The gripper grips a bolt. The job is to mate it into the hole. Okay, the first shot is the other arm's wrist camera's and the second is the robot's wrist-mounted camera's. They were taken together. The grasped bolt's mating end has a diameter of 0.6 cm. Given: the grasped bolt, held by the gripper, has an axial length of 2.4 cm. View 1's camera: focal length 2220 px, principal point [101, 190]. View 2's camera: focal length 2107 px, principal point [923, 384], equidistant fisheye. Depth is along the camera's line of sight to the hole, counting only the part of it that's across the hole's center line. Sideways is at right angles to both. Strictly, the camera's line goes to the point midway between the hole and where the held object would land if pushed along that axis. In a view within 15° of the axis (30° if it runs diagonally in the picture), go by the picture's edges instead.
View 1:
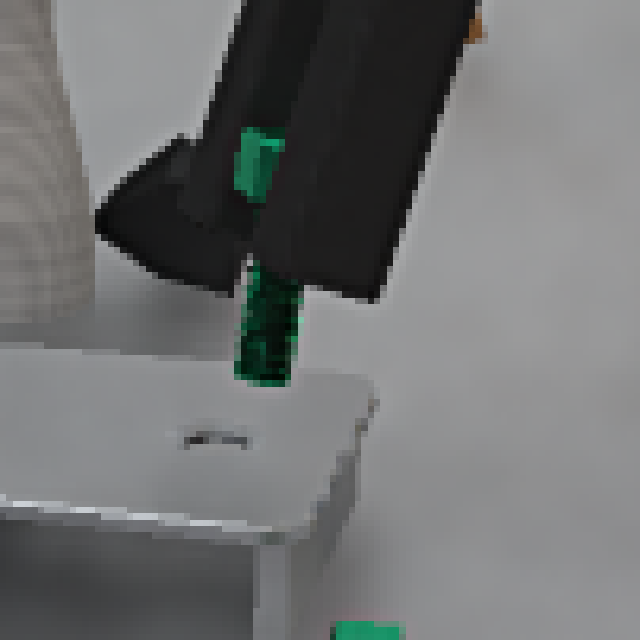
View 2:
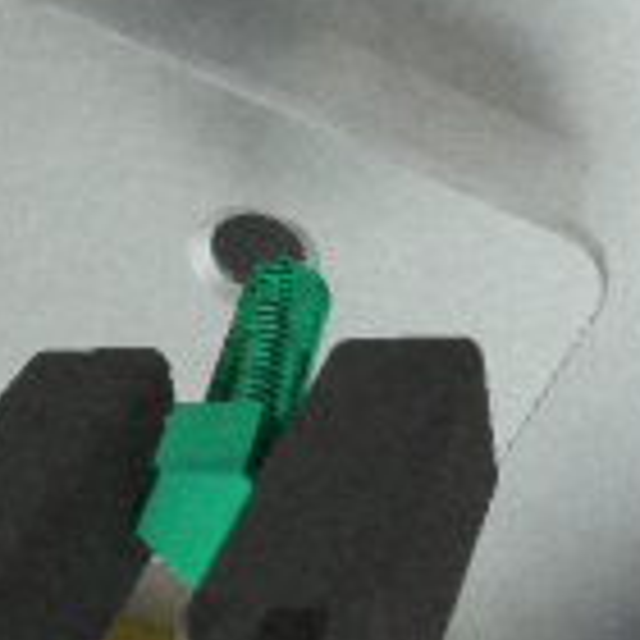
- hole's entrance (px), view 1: [217, 436]
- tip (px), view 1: [261, 377]
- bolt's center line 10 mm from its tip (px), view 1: [276, 278]
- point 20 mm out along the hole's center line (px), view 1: [221, 241]
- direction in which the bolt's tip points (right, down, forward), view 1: [-0.13, 0.97, 0.22]
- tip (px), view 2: [288, 294]
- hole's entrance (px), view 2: [254, 260]
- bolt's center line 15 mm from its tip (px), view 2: [243, 433]
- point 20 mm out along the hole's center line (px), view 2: [189, 463]
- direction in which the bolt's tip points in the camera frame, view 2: [-0.06, -0.58, 0.81]
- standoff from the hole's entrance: 7.3 mm
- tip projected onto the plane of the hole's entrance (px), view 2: [309, 225]
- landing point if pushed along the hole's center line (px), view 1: [260, 448]
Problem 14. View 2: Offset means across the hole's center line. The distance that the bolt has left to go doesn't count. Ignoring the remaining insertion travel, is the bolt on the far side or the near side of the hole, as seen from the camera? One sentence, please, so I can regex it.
It is on the near side.
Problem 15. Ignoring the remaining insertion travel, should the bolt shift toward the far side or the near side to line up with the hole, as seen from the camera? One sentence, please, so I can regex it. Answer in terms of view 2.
It should shift toward the far side.
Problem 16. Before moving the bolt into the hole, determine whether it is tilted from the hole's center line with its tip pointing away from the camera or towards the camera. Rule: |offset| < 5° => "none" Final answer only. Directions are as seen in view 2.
away
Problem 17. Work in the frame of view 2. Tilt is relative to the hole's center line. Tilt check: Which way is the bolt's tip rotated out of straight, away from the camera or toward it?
The tip is rotated 6.8° away from the camera.
